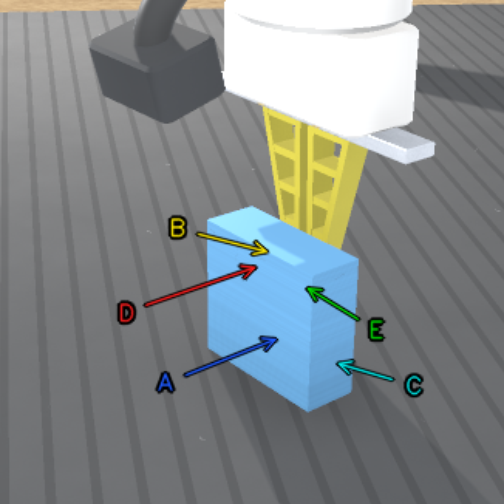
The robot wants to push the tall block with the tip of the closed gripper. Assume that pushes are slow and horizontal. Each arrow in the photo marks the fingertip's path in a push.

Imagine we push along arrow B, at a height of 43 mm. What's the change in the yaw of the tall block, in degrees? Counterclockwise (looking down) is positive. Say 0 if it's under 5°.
-13

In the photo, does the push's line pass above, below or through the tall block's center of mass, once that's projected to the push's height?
Above it

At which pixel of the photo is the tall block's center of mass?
(279, 306)

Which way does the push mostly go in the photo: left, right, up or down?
right

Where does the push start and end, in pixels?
From (198, 234) to (265, 251)
